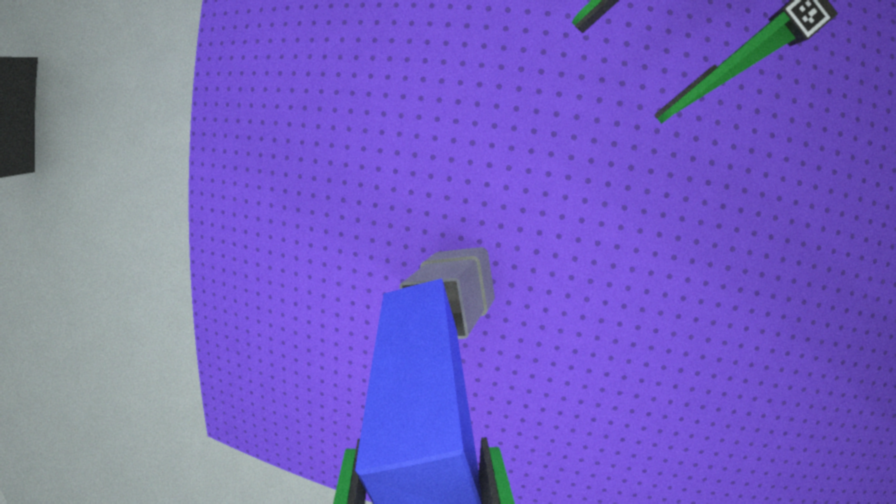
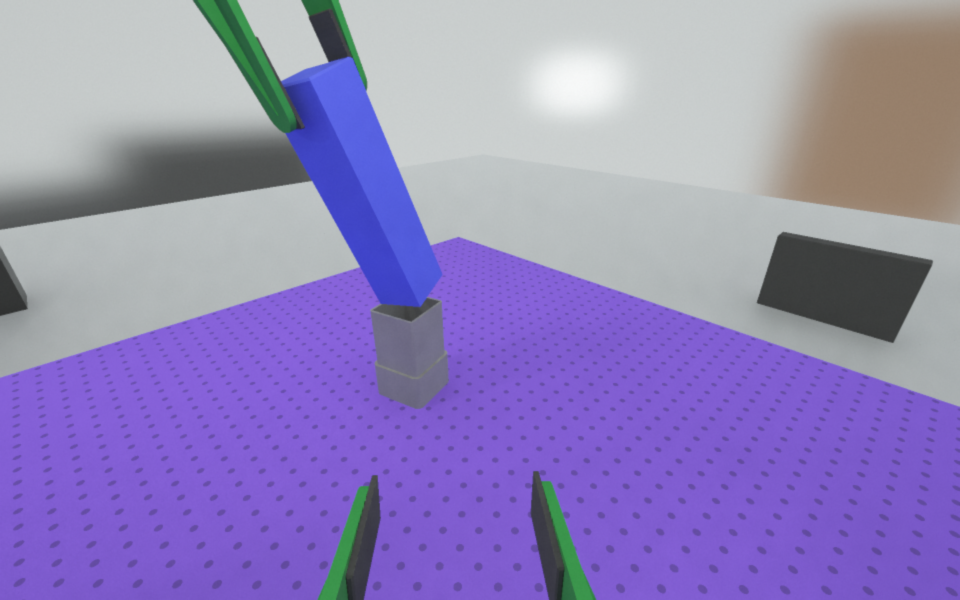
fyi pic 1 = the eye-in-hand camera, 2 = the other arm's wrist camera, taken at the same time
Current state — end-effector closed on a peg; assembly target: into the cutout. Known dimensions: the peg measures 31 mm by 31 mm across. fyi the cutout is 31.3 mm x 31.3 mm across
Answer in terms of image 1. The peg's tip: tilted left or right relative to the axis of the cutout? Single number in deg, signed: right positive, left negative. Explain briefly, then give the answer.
Tip at (420, 311)
50 mm back along its center line: (421, 360)
If it were straight, that would be at (383, 349)
The difference has a component of 35.7 px right
At about 2.18 px/mm, that's 35.7 / 2.18 = 16.4 mm
Its rear end leans asin(16.4 / 50) = 19° that way, so its tip points left
So: -19

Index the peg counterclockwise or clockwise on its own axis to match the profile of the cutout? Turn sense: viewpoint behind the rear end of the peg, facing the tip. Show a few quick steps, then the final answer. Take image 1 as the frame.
Across its tip, its midline runs from (394, 318) to (447, 304)
Matched to the cutout, that would run from (393, 316) to (447, 306)
So it's rolled about 4° counterclockwise
So: Clockwise

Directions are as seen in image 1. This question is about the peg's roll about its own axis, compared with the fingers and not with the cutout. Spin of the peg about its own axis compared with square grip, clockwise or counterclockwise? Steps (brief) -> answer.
Across its tip, its midline runs from (394, 318) to (447, 304)
Square in the fingers, that would run from (393, 311) to (448, 311)
So it's rolled about 15° counterclockwise
So: Counterclockwise

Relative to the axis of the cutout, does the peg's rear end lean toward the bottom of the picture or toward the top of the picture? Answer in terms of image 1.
Down

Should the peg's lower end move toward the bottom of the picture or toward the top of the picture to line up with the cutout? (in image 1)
Down
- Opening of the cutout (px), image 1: (433, 310)
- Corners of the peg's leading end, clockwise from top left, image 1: (386, 293), (440, 279), (454, 328), (402, 341)
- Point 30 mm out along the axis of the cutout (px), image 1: (415, 331)
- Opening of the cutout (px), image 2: (406, 305)
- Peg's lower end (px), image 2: (412, 290)
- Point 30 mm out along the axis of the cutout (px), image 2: (402, 263)
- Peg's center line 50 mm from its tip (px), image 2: (380, 224)
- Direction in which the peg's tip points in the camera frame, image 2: [0.27, 0.75, 0.61]
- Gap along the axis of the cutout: 10.6 mm
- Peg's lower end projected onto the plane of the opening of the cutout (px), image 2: (413, 304)
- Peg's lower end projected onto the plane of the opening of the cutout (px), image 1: (427, 305)

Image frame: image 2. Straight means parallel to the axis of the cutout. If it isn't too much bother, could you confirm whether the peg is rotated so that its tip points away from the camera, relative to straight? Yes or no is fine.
Yes

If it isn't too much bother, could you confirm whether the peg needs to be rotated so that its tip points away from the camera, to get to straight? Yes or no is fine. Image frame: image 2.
No

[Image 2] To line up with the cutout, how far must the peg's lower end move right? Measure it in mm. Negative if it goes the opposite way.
-4.6
